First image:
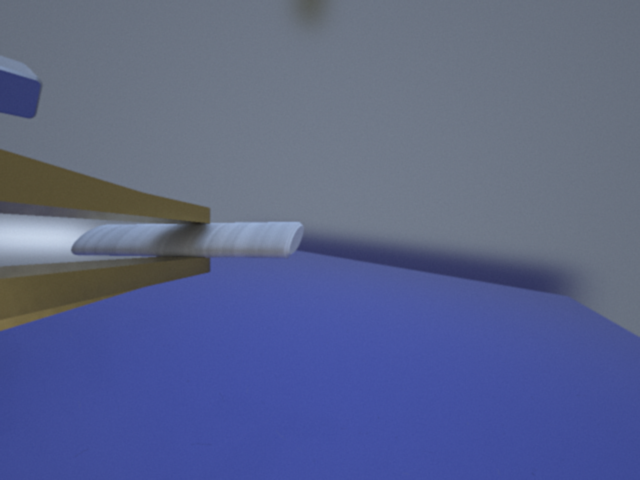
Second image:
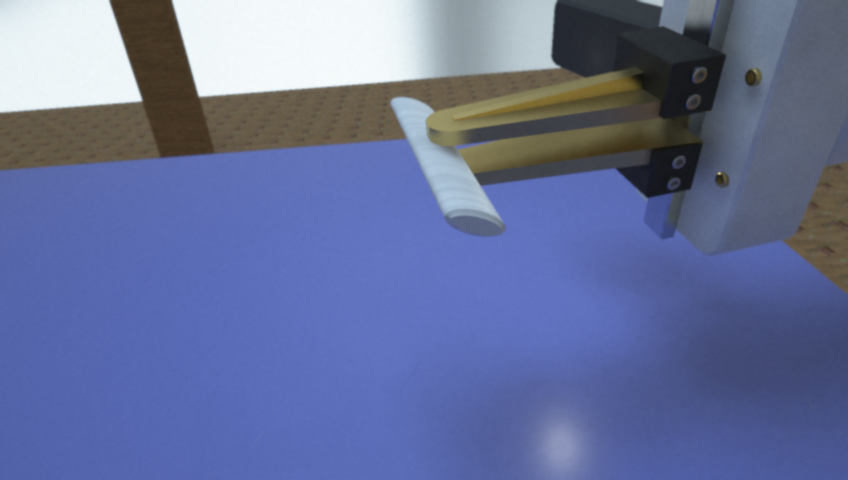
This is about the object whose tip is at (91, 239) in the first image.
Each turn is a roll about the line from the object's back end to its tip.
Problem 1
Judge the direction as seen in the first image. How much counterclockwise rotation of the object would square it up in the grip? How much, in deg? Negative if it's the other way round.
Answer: -30
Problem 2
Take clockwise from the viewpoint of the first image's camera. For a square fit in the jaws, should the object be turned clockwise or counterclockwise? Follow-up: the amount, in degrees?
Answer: Clockwise, 30 deg
